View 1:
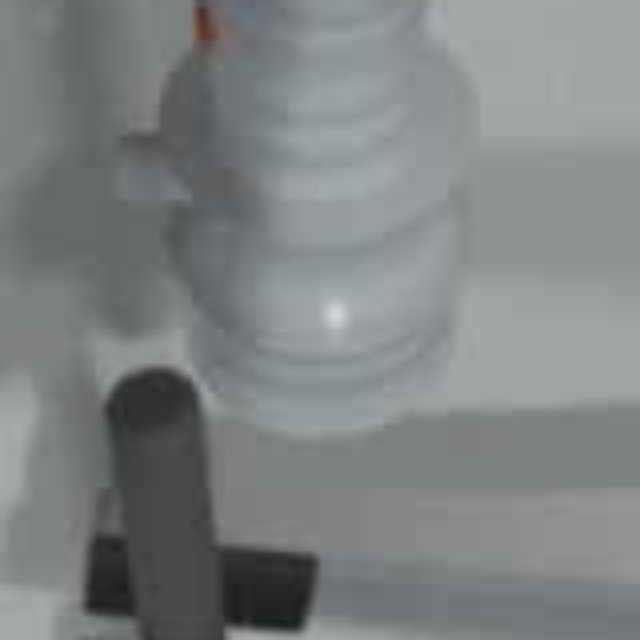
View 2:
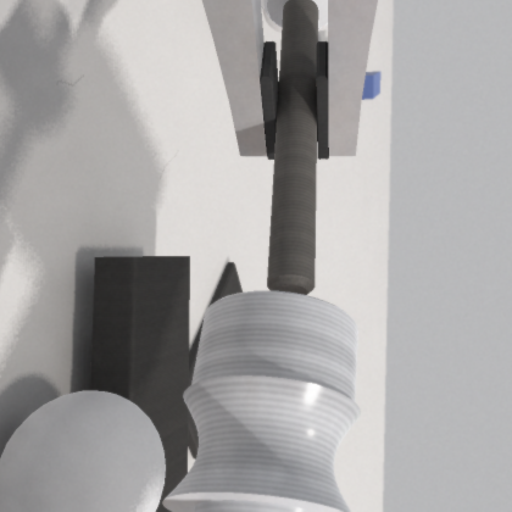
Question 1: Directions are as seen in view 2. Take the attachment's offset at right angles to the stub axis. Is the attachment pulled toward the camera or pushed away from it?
pulled

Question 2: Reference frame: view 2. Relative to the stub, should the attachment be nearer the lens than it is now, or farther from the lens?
Farther

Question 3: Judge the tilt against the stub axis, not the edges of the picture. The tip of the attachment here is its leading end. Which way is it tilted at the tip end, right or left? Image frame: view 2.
right

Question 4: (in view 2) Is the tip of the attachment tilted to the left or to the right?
The tip is tilted to the right.

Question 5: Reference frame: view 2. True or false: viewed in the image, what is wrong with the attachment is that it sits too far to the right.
False
